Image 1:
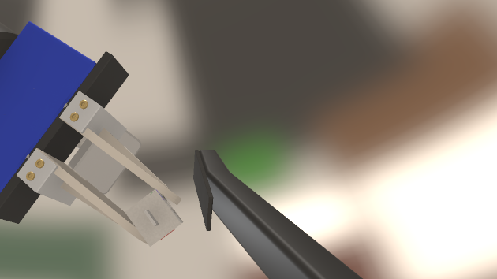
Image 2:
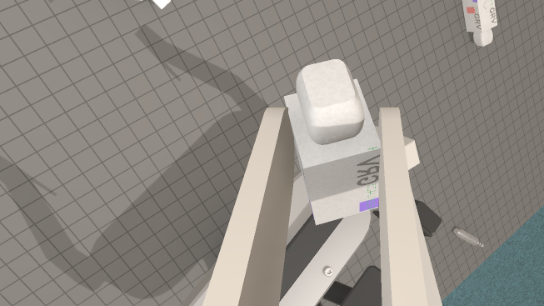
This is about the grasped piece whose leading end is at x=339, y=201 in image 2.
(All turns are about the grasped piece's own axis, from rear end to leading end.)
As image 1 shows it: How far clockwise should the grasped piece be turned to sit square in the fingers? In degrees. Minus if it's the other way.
-17
